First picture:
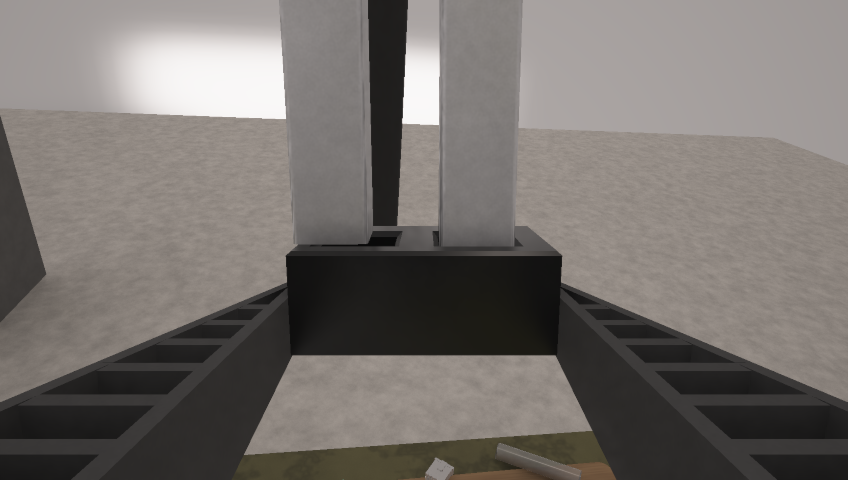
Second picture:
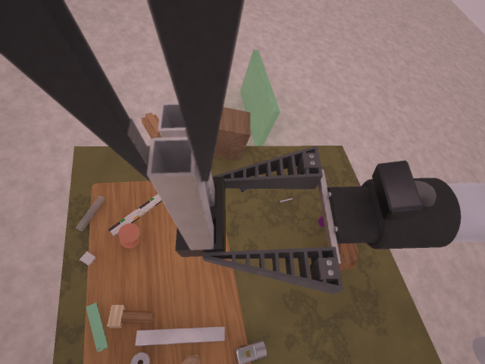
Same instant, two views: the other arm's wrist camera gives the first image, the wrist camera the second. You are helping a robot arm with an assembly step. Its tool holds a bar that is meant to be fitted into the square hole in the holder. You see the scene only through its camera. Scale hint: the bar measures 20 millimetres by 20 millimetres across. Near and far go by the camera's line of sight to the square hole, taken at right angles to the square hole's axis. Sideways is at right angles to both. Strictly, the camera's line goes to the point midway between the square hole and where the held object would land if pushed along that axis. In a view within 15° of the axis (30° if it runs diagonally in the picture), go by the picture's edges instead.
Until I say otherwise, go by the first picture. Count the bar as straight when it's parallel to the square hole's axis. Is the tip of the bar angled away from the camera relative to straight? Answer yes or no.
yes

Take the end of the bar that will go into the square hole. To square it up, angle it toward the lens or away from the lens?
Toward the lens

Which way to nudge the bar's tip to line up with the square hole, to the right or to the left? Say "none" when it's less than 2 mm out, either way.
Right

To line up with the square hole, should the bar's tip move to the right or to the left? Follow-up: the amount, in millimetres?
7 mm right

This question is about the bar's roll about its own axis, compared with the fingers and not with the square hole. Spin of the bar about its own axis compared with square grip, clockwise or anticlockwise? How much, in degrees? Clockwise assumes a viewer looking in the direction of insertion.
1 degree anticlockwise

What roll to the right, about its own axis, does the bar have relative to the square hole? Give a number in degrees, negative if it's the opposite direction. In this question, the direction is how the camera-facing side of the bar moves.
+1
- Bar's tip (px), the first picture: (335, 236)
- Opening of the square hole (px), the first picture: (359, 237)
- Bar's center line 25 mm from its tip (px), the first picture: (332, 147)
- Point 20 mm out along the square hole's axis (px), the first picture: (357, 167)
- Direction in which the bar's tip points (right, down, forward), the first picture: [0.00, 0.97, 0.23]
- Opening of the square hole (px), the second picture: (202, 230)
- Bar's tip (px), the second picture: (202, 237)
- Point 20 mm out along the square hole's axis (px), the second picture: (198, 222)
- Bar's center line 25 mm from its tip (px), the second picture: (198, 229)
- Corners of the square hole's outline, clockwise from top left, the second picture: (191, 219), (214, 218), (213, 241), (189, 242)
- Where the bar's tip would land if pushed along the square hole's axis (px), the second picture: (202, 238)
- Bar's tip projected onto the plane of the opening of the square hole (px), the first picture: (335, 238)

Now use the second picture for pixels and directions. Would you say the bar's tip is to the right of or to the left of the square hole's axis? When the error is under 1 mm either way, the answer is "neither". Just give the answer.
Left

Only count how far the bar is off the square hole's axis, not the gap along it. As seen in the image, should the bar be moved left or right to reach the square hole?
Right
